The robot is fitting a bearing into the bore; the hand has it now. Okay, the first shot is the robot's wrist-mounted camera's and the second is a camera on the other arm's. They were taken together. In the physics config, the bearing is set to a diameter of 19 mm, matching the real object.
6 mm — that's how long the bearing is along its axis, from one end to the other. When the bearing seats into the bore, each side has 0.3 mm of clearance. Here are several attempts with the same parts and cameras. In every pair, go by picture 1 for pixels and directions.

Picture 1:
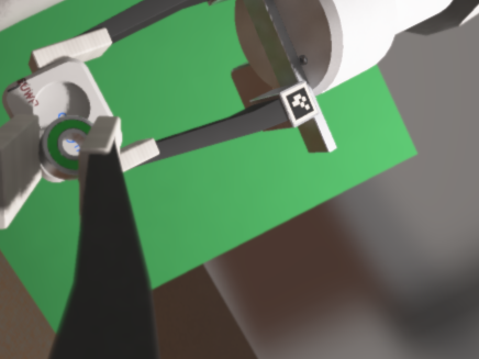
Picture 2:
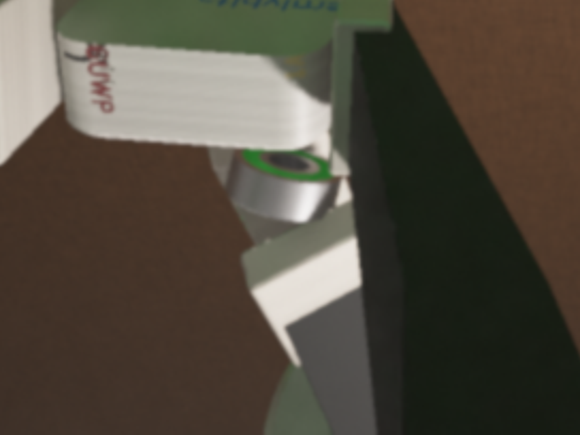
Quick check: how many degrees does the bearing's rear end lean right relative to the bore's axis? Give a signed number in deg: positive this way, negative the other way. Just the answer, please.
13.7
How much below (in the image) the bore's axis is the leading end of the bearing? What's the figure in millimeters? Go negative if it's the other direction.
14
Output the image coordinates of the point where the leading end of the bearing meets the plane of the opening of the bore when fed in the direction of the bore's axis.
(68, 149)

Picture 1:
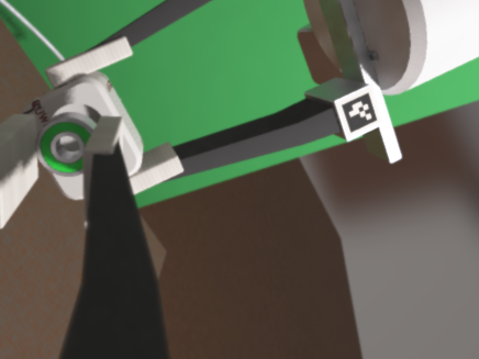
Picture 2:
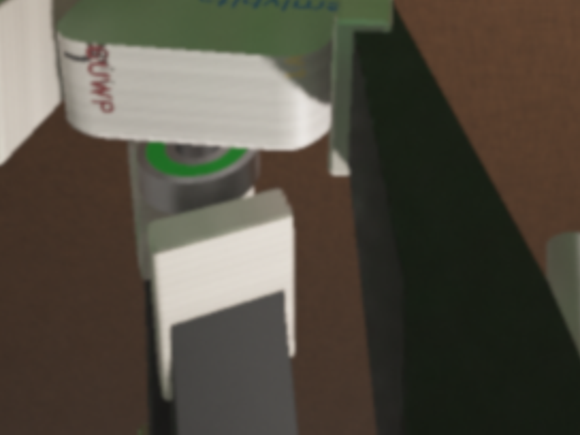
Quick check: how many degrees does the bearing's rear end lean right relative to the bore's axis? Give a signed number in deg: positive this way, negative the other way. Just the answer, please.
0.0
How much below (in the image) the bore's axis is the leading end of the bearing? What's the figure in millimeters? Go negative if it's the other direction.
0
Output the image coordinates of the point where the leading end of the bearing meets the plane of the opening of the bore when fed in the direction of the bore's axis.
(78, 131)

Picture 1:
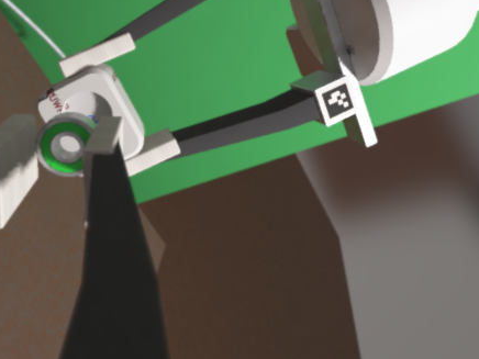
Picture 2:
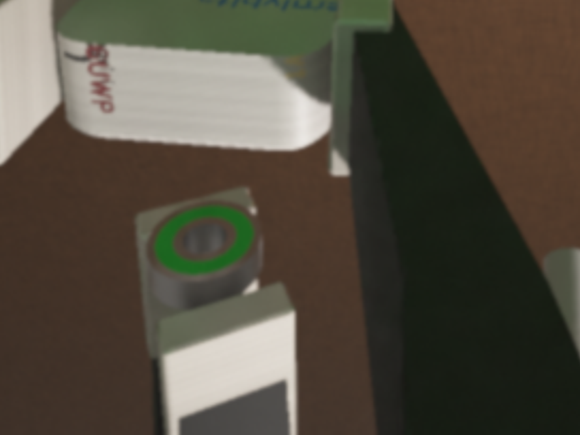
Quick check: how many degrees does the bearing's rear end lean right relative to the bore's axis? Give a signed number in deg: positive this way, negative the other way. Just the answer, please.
0.2
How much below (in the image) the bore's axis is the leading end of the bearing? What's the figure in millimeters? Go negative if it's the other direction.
0
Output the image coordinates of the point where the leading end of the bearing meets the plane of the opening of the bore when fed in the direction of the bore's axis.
(87, 116)
